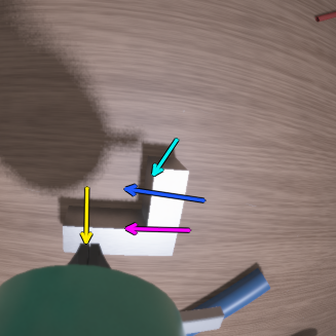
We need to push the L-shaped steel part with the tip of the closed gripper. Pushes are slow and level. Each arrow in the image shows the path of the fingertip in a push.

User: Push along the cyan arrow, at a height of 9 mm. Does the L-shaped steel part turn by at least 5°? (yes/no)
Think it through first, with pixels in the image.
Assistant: The push goes from (176, 139) to (153, 174).
In the image, it goes mostly down.
The center of mass is at (133, 217). Projected to the push's height, it's at (133, 212).
The push's line passes through the center of mass.
Pushing down, through the center of mass, slides it with almost no turn.
Answer: no
